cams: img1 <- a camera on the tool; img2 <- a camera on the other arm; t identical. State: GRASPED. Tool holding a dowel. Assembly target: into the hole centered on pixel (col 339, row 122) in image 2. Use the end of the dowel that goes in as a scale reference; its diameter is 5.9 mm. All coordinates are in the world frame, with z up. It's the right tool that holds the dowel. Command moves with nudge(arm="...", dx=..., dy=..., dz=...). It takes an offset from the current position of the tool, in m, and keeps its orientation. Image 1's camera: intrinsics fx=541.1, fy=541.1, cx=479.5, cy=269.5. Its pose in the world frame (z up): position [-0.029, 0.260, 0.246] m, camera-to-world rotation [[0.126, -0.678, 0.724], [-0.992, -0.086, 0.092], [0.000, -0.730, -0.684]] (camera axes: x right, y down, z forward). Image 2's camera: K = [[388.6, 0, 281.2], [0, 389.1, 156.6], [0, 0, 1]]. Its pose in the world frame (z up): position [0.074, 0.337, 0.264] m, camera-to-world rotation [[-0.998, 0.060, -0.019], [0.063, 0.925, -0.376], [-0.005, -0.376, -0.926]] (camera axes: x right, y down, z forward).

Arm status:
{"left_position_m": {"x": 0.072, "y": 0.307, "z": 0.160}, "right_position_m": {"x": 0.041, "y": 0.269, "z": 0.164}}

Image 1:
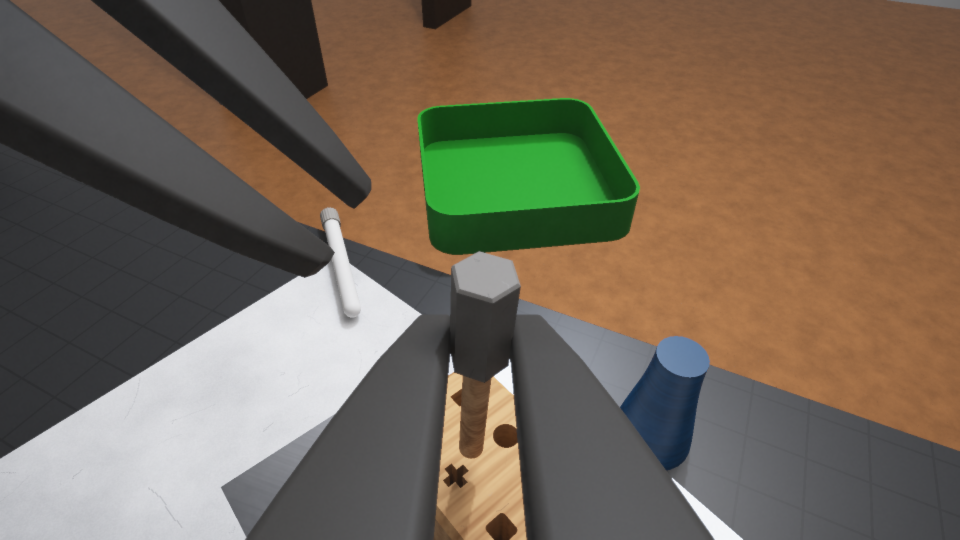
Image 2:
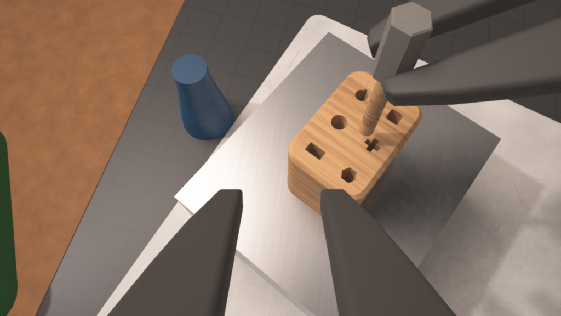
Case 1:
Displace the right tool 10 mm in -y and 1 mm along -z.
nudge(arm="right", dx=0.000, dy=-0.010, dz=-0.001)
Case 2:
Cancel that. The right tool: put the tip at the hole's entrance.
nudge(arm="right", dx=0.009, dy=-0.008, dz=-0.008)
